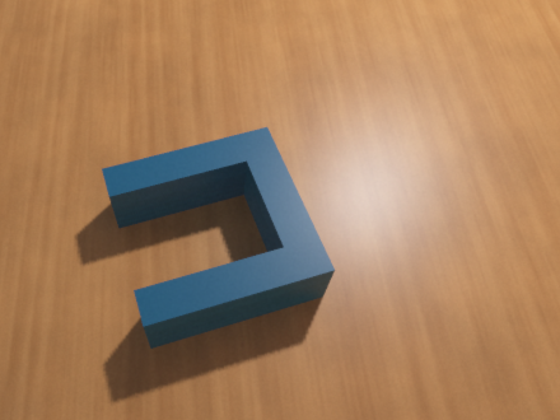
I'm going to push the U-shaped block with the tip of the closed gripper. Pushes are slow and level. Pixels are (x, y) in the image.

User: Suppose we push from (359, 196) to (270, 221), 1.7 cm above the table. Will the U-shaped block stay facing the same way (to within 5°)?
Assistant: Yes
